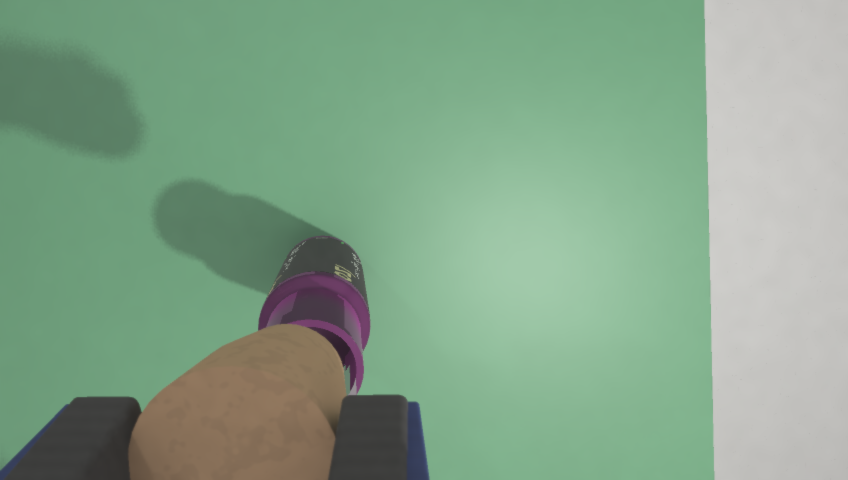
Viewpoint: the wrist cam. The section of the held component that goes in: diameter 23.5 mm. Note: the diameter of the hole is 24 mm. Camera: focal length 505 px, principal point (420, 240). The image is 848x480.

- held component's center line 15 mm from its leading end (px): (261, 421)
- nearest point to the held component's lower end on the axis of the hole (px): (293, 473)
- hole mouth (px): (308, 372)
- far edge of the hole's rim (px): (300, 415)
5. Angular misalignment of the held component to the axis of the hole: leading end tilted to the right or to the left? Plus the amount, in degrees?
8 deg right
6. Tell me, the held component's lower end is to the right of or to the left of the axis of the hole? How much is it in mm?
3.8 mm left
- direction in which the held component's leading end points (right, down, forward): [-0.02, -0.14, 0.99]
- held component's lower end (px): (288, 378)
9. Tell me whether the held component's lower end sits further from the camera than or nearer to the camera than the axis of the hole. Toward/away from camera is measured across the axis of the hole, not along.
nearer
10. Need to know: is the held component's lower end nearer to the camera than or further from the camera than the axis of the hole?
nearer
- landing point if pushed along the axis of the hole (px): (305, 303)
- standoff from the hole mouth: 40.1 mm
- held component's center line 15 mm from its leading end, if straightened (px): (276, 427)
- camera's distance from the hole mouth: 13.5 cm
